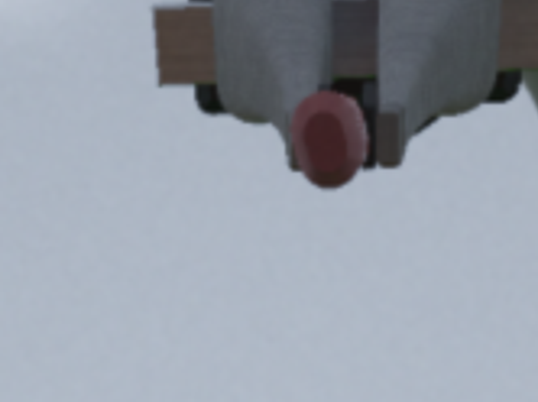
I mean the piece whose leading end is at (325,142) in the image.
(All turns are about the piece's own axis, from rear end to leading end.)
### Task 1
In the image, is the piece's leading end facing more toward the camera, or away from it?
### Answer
Toward
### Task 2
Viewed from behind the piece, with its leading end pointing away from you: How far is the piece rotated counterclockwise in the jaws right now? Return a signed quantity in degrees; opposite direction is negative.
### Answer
-16
